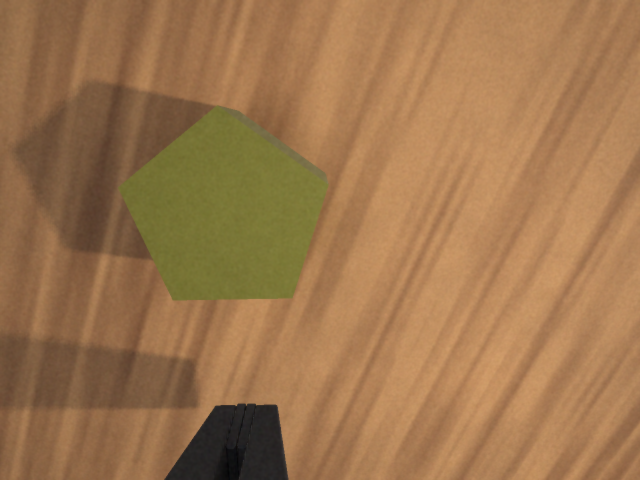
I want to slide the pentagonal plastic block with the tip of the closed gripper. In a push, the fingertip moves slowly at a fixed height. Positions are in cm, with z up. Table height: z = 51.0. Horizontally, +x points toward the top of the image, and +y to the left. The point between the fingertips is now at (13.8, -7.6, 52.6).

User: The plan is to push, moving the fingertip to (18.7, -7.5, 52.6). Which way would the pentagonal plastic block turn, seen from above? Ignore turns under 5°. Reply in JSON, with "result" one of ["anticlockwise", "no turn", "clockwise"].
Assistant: {"result": "no turn"}
